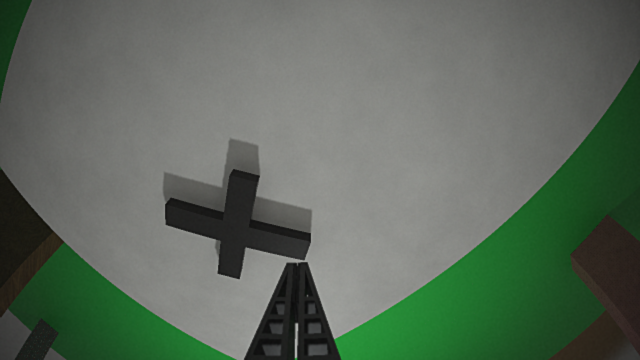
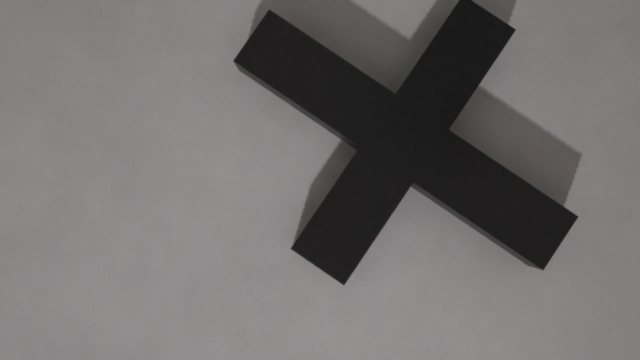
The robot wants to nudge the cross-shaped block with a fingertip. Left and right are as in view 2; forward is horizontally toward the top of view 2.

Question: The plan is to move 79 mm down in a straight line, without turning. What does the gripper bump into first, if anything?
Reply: Nothing
